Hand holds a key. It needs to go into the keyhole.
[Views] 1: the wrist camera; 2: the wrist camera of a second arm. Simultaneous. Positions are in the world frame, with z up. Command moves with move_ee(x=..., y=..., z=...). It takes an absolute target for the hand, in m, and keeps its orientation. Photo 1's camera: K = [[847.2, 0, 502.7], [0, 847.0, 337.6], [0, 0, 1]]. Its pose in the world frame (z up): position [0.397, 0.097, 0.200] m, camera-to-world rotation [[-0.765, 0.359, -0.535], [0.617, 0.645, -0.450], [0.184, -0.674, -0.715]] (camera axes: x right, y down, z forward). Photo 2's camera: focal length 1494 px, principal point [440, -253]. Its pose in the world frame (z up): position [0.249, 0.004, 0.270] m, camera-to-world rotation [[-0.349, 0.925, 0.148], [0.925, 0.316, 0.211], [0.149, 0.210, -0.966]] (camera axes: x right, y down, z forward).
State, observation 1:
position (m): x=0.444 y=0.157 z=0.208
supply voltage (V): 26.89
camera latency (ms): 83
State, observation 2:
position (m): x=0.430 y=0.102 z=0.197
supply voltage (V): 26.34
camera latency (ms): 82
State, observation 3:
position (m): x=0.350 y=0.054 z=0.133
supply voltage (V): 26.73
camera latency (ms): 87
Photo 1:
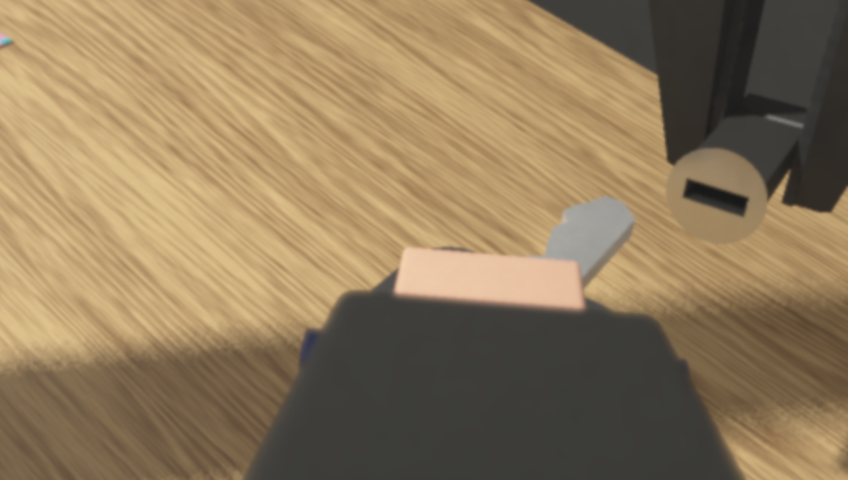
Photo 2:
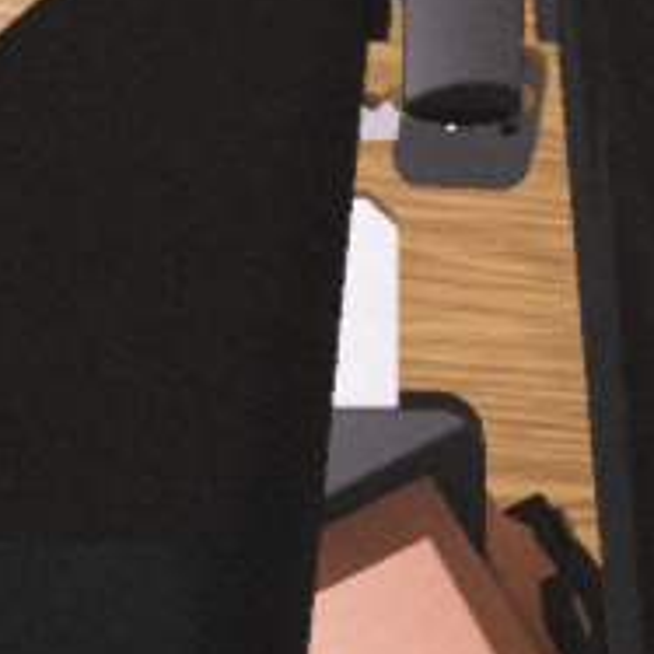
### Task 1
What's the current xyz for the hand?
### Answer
x=0.350 y=0.054 z=0.133
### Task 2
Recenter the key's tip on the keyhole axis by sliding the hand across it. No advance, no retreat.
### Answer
move_ee(x=0.346, y=0.064, z=0.135)
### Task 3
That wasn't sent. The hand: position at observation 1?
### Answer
x=0.444 y=0.157 z=0.208
